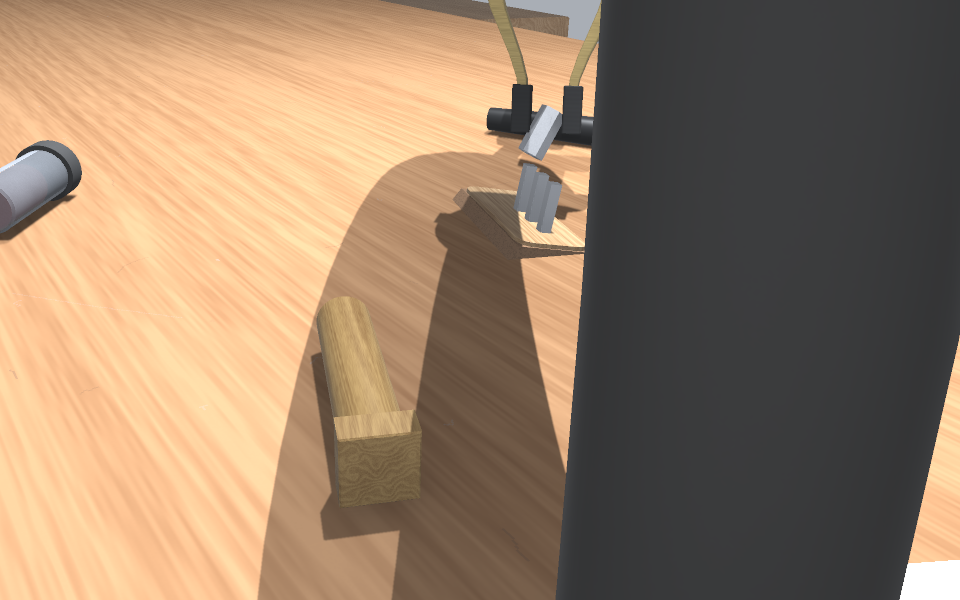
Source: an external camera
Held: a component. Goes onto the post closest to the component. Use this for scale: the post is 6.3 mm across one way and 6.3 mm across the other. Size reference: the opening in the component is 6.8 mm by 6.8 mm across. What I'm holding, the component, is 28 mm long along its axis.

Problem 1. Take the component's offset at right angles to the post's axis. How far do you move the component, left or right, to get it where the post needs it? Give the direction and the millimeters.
1.6 mm right

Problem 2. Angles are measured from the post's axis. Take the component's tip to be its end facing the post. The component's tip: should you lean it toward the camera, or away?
away

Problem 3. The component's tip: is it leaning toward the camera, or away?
toward

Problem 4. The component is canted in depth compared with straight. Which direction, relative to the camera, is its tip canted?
Toward the camera

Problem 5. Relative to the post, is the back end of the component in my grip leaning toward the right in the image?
Yes

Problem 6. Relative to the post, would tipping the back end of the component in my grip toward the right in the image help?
No

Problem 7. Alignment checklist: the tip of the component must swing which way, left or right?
right
